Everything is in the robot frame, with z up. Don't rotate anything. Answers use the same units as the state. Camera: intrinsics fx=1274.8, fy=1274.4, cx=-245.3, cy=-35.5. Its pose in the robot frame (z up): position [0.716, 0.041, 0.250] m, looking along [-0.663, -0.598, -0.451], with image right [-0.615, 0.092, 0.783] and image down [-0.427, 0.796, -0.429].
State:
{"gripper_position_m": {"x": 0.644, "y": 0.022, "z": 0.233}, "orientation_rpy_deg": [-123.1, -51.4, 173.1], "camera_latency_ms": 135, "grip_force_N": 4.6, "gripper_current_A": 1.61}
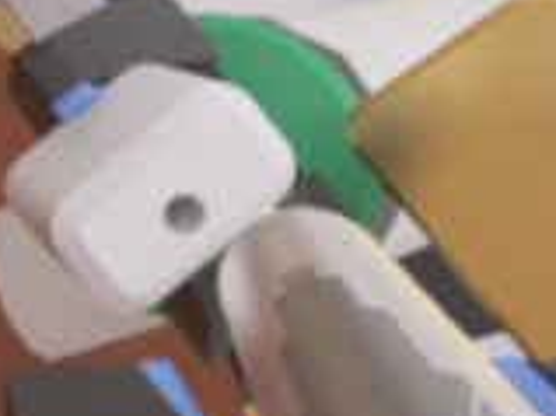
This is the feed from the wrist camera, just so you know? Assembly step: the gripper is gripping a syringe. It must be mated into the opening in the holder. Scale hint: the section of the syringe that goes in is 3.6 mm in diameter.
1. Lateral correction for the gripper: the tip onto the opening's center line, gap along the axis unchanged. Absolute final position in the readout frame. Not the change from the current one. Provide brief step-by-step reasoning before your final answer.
Now at {"x": 0.644, "y": 0.022, "z": 0.233}
Move by {"x": 0.001, "y": 0.001, "z": -0.003}
x: 0.644 + 0.001 = 0.645
y: 0.022 + 0.001 = 0.023
z: 0.233 - 0.003 = 0.230
Final answer: {"x": 0.645, "y": 0.023, "z": 0.230}
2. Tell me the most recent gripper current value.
1.61 A
